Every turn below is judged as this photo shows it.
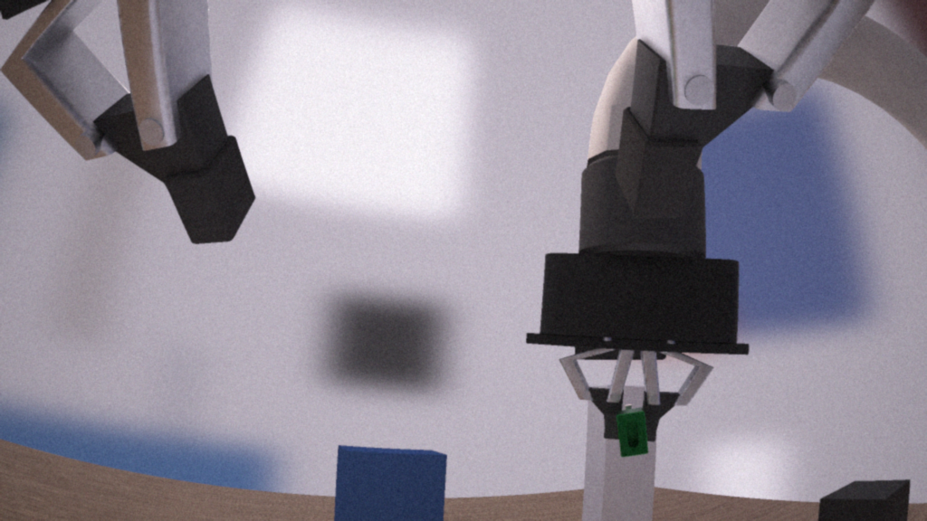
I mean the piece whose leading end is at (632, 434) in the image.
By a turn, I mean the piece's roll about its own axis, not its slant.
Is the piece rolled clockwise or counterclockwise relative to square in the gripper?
counterclockwise
